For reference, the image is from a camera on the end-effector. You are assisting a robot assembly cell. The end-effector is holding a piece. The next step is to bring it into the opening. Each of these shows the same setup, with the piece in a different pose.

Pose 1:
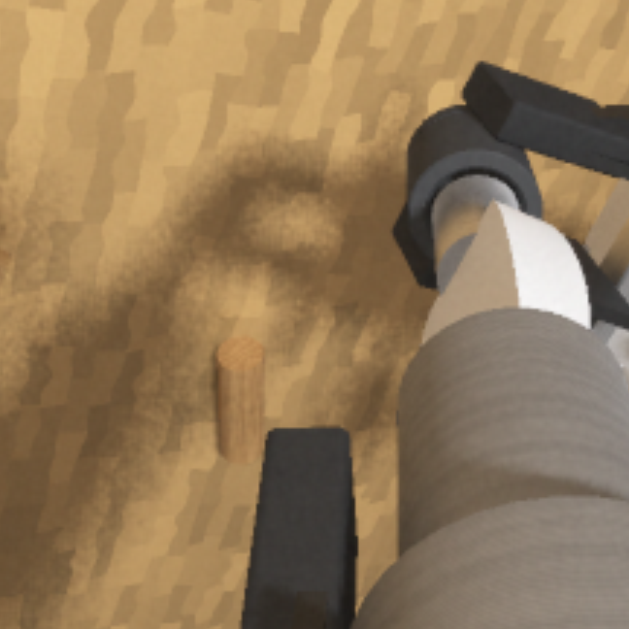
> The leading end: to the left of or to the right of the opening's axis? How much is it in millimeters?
0.0 mm
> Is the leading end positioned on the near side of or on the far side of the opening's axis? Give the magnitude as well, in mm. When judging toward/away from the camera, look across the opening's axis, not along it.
0.0 mm
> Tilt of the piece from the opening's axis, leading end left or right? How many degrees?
0°
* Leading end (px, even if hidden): (475, 214)
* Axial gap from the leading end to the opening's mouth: 0.1 mm

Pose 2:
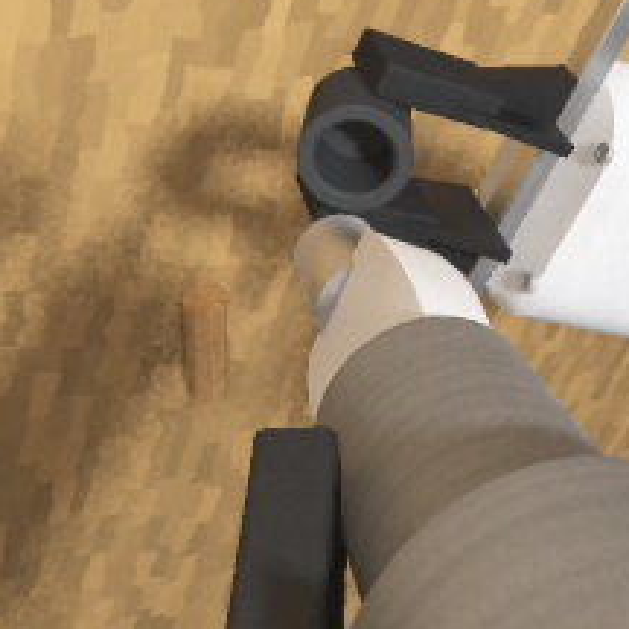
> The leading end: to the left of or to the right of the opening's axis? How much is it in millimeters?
1.5 mm left
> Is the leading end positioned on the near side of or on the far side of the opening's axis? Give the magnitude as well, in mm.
4.1 mm to the far side
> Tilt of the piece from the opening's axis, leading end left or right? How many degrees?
14° left
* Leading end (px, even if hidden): (336, 255)
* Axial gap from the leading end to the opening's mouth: 29.1 mm

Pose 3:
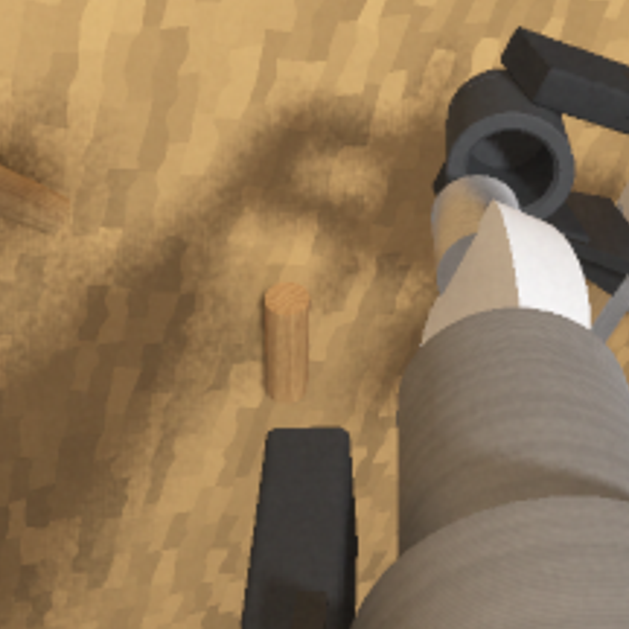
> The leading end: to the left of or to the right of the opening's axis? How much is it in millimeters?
6.6 mm left
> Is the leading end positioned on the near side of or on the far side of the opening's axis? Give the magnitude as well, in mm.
1.4 mm to the far side
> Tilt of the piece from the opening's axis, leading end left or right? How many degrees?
3° left
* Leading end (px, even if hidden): (475, 214)
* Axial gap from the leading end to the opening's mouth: 11.5 mm

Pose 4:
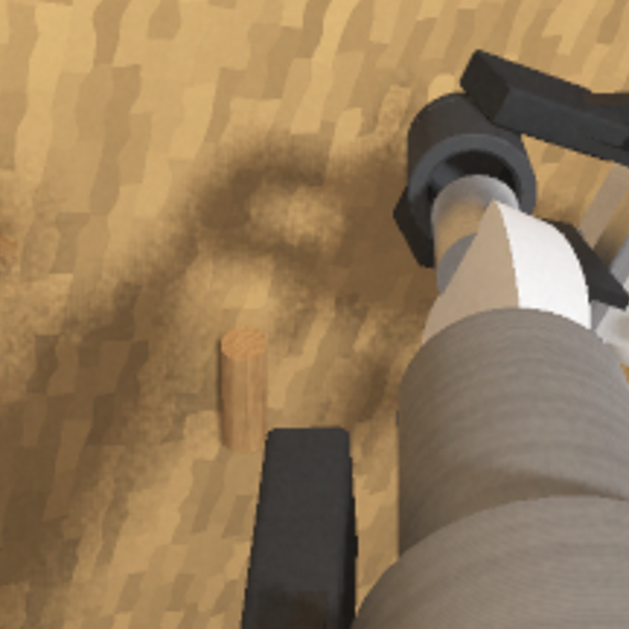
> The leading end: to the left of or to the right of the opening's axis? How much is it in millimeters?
0.1 mm left
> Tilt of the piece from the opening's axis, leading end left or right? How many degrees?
0°
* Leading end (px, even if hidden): (475, 214)
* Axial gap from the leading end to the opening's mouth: 7.8 mm

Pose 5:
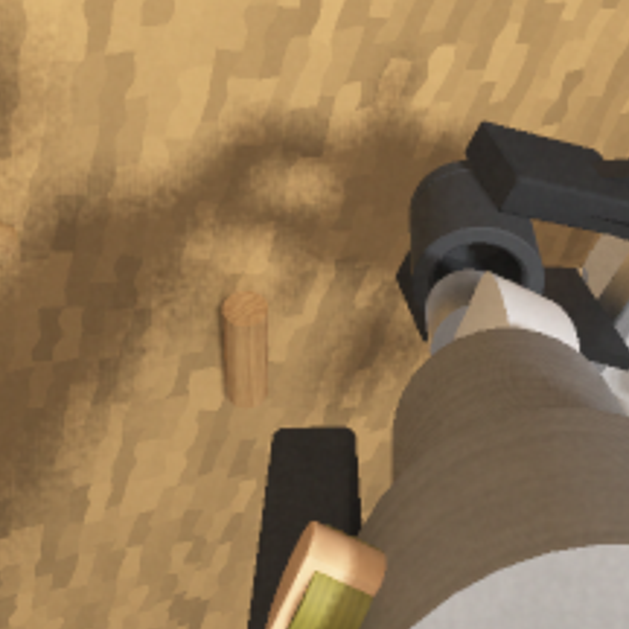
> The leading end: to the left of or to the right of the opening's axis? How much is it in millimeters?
2.3 mm left
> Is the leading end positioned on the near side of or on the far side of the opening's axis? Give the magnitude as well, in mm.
3.3 mm to the far side
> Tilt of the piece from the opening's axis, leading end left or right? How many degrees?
3° left
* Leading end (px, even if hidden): (468, 311)
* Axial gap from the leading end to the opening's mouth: 2.7 mm

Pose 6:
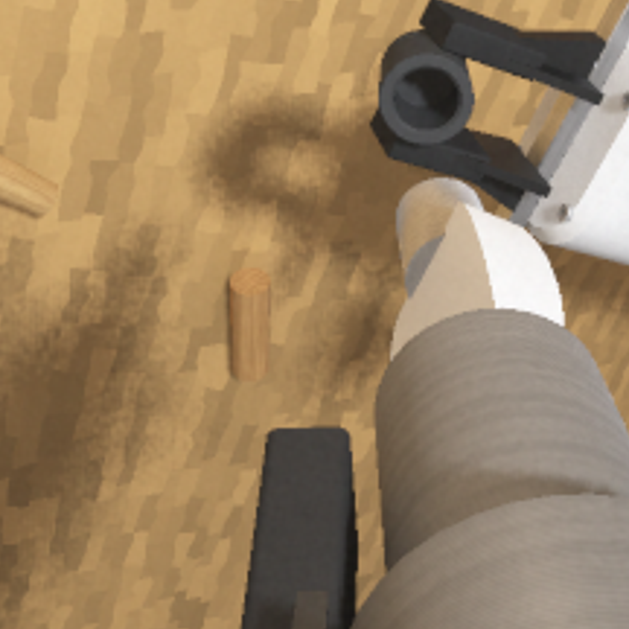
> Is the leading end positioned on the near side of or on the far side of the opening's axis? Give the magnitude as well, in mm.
2.9 mm to the near side
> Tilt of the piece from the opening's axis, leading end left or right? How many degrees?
4° left
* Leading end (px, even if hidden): (439, 216)
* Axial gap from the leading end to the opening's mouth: 68.8 mm

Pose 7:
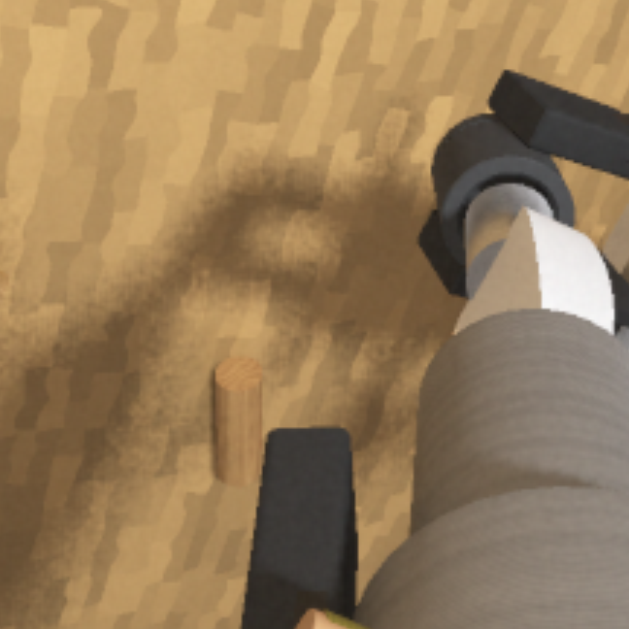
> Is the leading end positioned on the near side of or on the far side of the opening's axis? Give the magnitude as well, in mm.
0.0 mm
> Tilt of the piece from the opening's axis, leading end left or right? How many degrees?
5° right
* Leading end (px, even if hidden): (509, 222)
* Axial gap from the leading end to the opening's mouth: 1.0 mm

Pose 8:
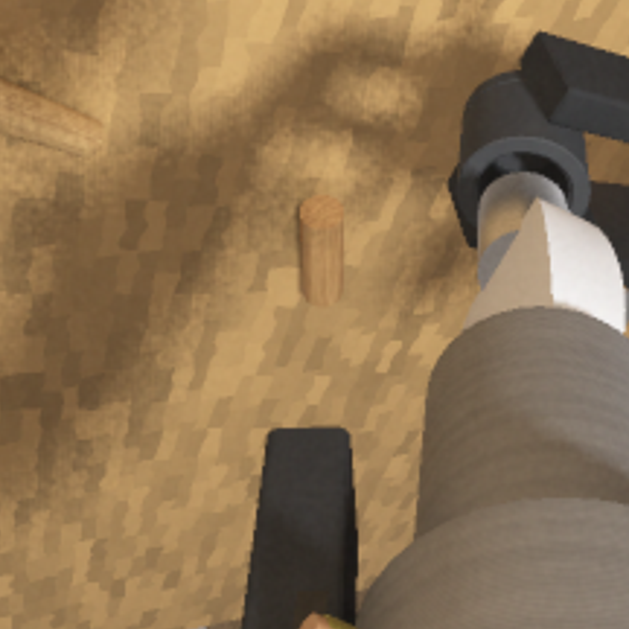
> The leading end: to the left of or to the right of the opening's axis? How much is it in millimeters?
0.0 mm
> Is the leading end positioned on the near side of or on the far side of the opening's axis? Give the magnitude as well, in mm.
0.0 mm
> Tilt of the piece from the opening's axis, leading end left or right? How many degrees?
2° left
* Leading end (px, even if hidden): (522, 211)
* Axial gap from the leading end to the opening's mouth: 4.9 mm
